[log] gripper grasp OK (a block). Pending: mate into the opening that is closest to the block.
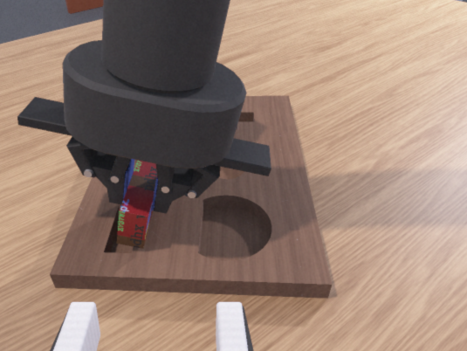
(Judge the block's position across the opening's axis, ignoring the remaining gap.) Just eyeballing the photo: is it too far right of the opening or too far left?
It's too far right.
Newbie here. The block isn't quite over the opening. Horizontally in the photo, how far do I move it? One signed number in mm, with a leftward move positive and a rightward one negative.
+8.4 mm
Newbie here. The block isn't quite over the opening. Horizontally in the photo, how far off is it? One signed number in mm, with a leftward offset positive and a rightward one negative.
-8.4 mm
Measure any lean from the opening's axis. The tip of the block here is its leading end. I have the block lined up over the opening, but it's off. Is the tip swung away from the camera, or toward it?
Away from the camera.
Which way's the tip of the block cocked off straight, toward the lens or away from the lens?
Away
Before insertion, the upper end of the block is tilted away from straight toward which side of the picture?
Right
